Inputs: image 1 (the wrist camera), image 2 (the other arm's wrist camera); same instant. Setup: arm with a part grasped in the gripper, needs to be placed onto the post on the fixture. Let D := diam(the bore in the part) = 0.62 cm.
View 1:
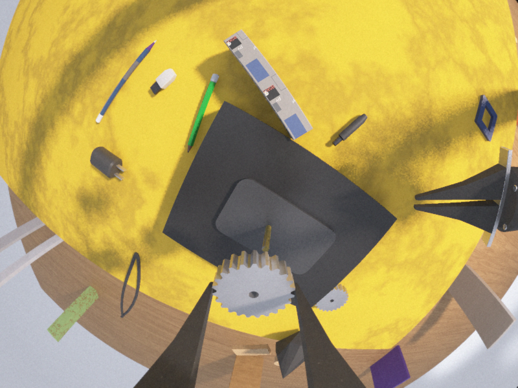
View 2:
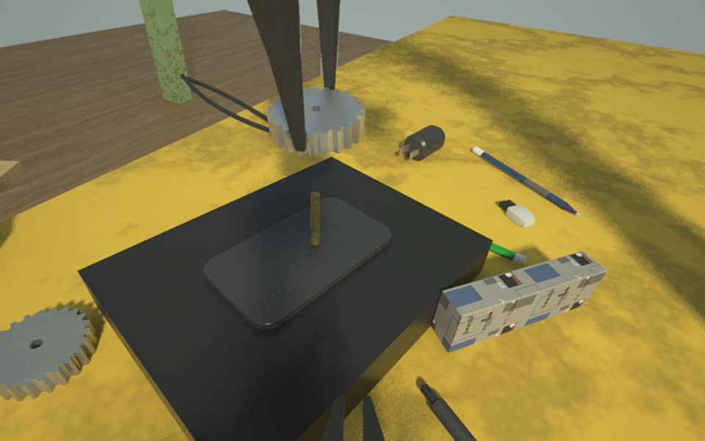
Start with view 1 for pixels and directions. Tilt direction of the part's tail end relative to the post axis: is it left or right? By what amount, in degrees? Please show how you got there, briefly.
Leading end at [253, 280]
10 mm back along its center line: [253, 291]
If it were straight, that would be at [251, 291]
The difference has a component of 2.0 px right
At about 1.66 px/mm, that's 2.0 / 1.66 = 1.2 mm
Its tail end leans asin(1.2 / 10) = 7° that way, so its leading end points left
=> 7° right
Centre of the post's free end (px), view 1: [265, 249]
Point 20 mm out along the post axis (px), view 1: [263, 264]
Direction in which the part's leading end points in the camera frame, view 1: [0.02, -0.35, 0.94]
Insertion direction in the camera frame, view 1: [0.13, -0.31, 0.94]
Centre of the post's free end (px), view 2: [315, 194]
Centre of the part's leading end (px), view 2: [317, 130]
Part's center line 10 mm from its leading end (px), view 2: [316, 112]
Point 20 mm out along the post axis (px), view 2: [315, 164]
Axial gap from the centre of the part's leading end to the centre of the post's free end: 38.4 mm
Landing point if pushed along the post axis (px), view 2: [317, 190]
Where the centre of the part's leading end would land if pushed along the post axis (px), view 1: [260, 248]
